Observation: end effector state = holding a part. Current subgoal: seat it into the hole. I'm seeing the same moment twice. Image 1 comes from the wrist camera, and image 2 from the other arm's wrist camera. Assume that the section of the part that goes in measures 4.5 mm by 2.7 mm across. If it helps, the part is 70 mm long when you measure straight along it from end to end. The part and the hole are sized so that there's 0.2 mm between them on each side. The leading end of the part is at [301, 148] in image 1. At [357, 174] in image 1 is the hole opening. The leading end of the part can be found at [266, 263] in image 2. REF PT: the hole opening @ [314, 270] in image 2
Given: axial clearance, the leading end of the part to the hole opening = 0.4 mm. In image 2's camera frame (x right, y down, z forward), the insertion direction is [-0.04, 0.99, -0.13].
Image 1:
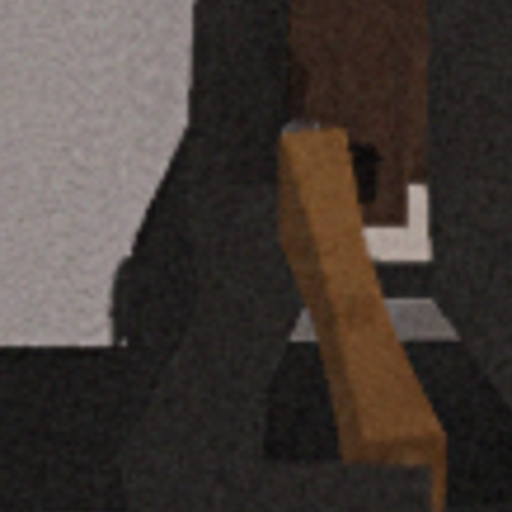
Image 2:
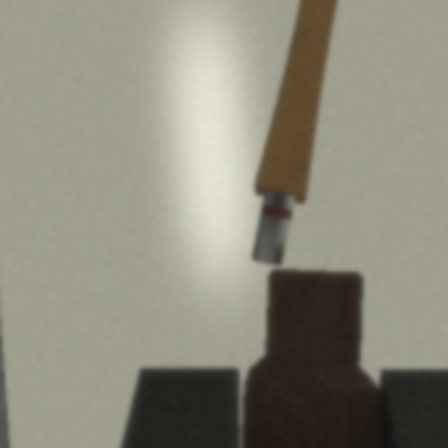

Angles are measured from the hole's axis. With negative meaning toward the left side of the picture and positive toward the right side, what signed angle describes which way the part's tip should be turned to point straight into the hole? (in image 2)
+9°

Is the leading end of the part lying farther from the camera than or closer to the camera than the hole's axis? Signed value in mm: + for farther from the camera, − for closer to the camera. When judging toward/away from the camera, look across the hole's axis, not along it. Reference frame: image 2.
2.3

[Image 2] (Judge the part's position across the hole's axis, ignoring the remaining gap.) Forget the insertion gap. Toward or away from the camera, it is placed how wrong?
Too far away from the camera
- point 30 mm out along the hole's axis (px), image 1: [358, 448]
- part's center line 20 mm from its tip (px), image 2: [311, 38]
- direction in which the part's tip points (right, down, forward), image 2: [-0.20, 0.97, -0.15]
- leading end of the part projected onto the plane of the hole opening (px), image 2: [266, 268]
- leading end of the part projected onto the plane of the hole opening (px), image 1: [301, 145]

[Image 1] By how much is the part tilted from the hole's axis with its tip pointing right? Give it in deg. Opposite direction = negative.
-9
